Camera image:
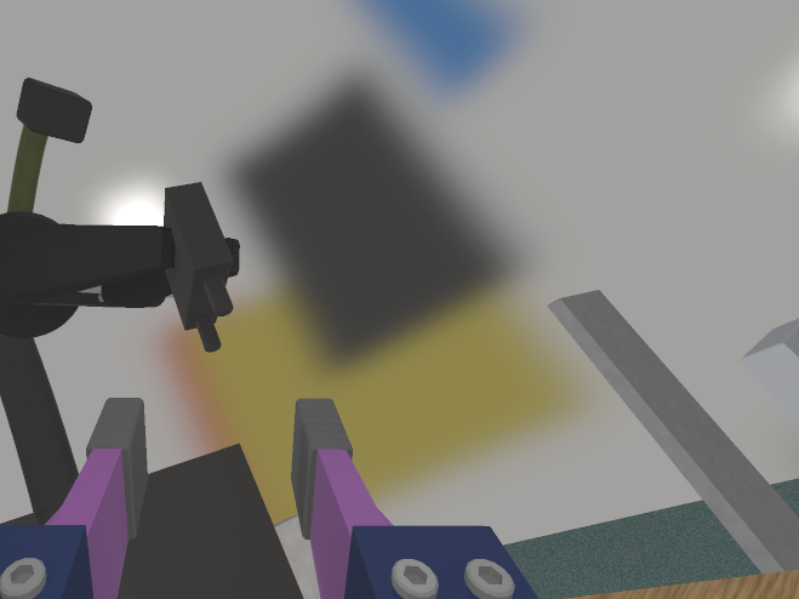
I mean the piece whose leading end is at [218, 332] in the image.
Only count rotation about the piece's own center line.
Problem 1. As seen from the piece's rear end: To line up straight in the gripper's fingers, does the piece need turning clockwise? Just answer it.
No
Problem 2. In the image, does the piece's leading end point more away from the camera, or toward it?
Toward
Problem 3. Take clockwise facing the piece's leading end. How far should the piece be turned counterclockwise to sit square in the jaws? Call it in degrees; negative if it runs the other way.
-30
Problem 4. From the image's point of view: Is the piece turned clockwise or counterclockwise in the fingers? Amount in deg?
Counterclockwise, 30°
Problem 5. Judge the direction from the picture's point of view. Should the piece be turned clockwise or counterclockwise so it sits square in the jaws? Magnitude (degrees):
Clockwise, 30°
